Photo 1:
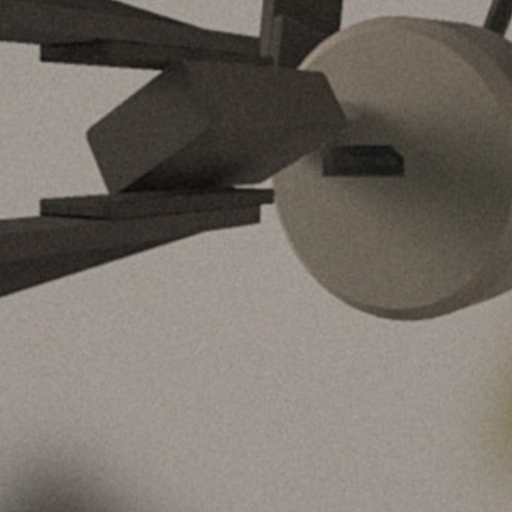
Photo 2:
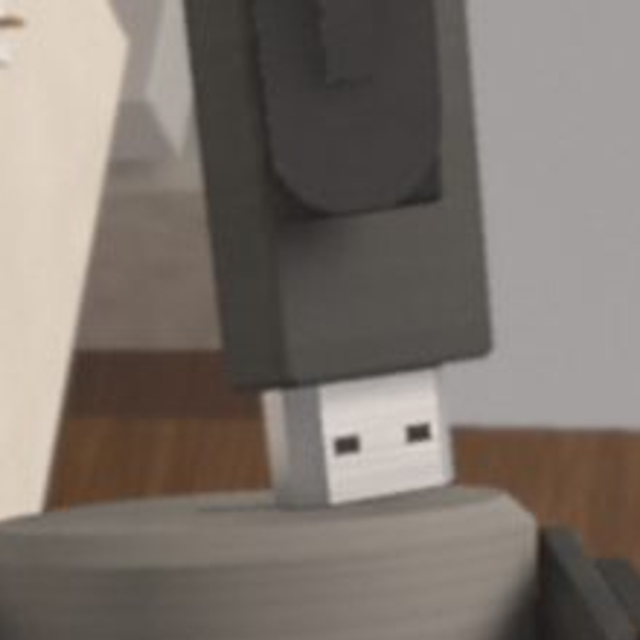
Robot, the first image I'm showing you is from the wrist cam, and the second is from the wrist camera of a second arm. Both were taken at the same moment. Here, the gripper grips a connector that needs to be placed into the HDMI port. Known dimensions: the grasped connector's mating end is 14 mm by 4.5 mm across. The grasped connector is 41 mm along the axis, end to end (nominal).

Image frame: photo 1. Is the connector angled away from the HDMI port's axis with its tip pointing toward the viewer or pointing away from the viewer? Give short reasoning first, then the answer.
Tip at (322, 129)
30 mm back along its center line: (201, 129)
If it were straight, that would be at (190, 136)
The difference has a component of 11.1 px toward the viewer
At about 5.79 px/mm, that's 11.1 / 5.79 = 1.9 mm
Its rear end leans asin(1.9 / 30) = 4° that way, so its tip points away from the viewer
Answer: away
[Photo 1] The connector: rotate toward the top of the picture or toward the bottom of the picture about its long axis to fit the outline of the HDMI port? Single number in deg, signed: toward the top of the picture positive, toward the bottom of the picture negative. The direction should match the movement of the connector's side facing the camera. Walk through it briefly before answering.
Across its tip, its midline runs from (316, 116) to (328, 142)
Matched to the HDMI port, that would run from (322, 114) to (322, 144)
So it's rolled about 28° toward the top of the picture
Answer: -28
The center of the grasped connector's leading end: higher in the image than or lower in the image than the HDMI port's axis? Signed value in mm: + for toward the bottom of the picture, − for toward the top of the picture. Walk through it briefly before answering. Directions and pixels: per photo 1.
Tip at (322, 129), HDMI port at (361, 161)
Gap along the axis ≈ 0.6 mm
Pushed straight in, it lands at (324, 129)
Its miss has a component of 34.7 px toward the top of the picture
Scale that way ≈ 6.65 px/mm
Offset = 34.7 / 6.65 = 5.2 mm
Answer: -5.2
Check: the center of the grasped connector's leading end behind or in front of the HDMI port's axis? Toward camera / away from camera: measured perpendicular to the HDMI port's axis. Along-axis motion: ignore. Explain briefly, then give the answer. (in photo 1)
Photo 1: tip at (322, 129), HDMI port at (361, 161)
Photo 2: tip at (371, 496), HDMI port at (285, 505)
Let g be the gap along the axis, d the offset away from photo 1's camera, and s the offset downward in photo 1
s ≈ -5.2 mm
In photo 1 it looks 5.3 mm out along the axis: 0.54 g + 0.84 d + 0.03 s = 5.3
In photo 2 it looks 0.3 mm out along the axis: 1.0 g + 0.01 d + 0.07 s = 0.3
Solving: g = 0.6 mm, d = 6.1 mm
Answer: behind
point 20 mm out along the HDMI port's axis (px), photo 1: (280, 169)
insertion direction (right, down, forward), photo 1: [0.65, -0.03, 0.76]
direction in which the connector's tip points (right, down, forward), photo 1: [0.60, 0.00, 0.80]
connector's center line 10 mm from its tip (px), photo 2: (358, 361)
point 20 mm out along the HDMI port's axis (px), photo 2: (273, 243)
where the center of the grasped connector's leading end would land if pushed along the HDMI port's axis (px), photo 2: (372, 504)
